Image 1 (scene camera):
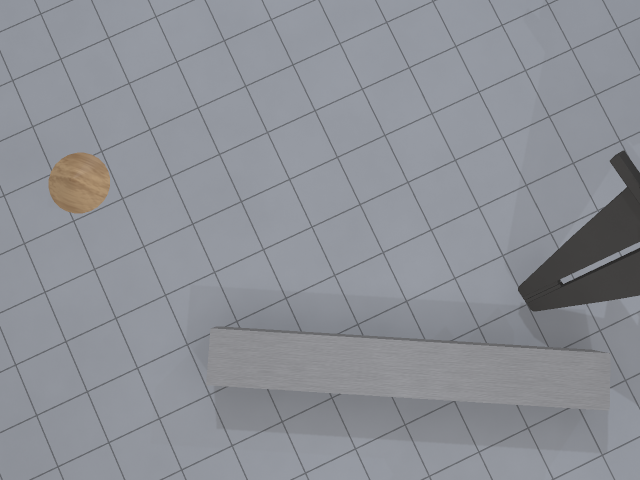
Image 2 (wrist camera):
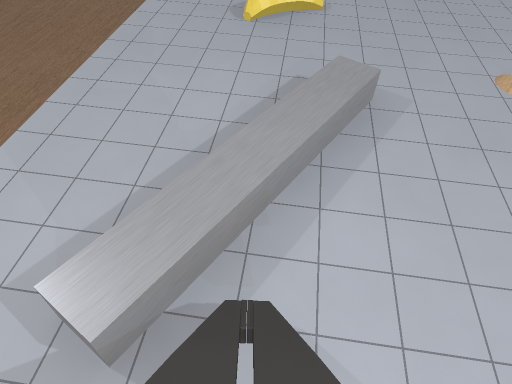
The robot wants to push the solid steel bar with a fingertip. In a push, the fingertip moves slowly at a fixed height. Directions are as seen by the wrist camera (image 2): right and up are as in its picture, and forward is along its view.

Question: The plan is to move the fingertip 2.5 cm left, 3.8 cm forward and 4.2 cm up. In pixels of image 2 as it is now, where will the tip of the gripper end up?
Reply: [202, 206]

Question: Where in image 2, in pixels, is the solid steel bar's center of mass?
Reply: [261, 160]

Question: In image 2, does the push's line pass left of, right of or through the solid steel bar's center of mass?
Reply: Left of it

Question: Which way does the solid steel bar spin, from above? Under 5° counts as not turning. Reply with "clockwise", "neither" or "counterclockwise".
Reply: clockwise
